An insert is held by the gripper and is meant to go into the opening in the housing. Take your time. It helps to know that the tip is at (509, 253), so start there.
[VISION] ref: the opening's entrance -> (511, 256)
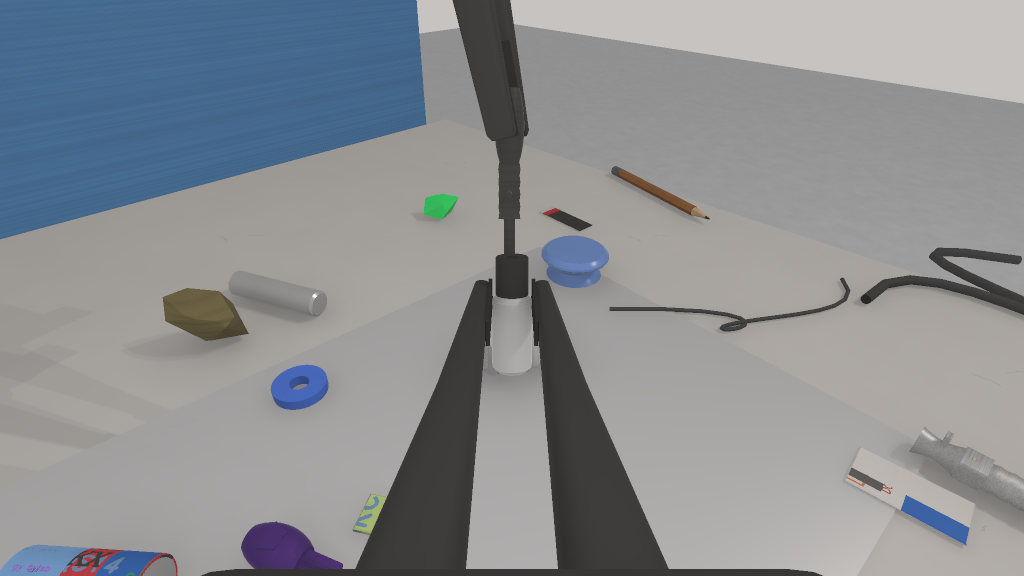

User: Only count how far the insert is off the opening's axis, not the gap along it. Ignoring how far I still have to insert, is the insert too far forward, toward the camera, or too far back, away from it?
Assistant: It's too far back.
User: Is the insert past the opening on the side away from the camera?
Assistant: Yes
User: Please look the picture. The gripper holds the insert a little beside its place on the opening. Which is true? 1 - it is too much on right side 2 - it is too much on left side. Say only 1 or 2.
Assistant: 2
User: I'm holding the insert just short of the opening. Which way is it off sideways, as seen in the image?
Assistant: Left.
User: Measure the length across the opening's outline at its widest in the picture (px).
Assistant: 13 px
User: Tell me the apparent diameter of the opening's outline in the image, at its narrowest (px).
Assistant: 3 px
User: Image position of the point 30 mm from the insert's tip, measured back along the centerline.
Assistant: (509, 168)
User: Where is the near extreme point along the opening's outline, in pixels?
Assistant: (512, 257)
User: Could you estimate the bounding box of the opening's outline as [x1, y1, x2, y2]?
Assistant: [505, 255, 518, 257]
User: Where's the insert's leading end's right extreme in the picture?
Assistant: (515, 253)
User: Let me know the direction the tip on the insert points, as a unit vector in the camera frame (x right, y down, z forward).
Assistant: [0.00, 0.96, 0.27]
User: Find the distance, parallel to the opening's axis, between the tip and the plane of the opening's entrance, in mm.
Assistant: 0.2 mm
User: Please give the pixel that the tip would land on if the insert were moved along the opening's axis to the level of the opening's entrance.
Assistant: (509, 254)
